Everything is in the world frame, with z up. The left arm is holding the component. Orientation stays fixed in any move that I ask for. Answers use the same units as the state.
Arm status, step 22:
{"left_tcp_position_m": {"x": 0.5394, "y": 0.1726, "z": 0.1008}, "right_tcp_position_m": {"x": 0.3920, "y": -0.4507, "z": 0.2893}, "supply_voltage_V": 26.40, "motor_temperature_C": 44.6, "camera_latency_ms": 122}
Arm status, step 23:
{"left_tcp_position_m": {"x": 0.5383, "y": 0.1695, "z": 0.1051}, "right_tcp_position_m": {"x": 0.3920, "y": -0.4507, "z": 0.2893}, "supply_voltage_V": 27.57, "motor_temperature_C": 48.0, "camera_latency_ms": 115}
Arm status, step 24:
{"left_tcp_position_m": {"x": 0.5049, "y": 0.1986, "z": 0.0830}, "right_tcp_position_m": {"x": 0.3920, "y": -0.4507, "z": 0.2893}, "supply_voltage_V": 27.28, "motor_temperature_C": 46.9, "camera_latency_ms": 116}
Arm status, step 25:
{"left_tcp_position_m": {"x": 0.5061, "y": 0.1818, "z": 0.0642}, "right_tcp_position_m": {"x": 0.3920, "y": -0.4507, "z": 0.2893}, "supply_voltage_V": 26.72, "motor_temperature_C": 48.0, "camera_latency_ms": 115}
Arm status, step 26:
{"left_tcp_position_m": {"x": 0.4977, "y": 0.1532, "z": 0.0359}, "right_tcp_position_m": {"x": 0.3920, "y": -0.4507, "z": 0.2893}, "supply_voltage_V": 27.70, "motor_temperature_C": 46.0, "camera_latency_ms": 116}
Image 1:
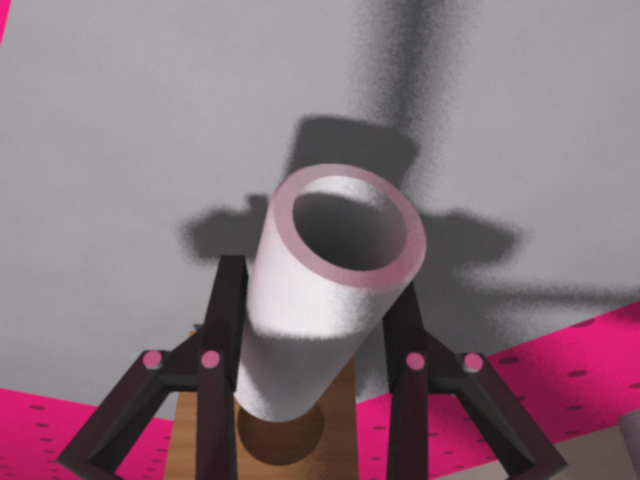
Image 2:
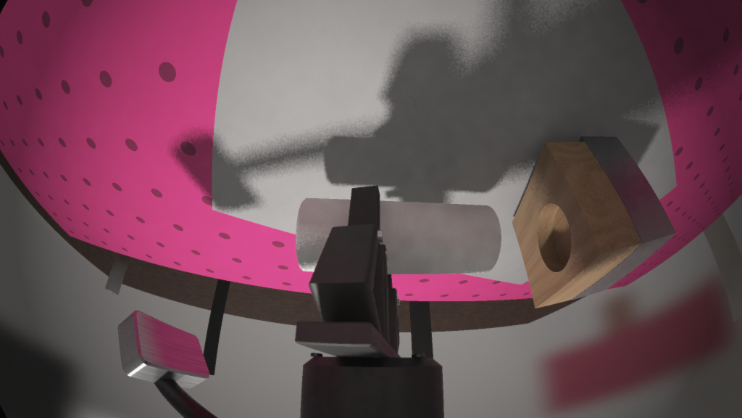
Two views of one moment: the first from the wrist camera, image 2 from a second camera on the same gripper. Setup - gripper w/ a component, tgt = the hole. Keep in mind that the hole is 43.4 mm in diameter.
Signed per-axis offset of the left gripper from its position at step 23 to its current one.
{"x": -0.0406, "y": -0.0163, "z": -0.0692}

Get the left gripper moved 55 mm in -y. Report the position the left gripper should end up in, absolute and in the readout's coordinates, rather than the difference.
{"x": 0.4977, "y": 0.0982, "z": 0.0359}
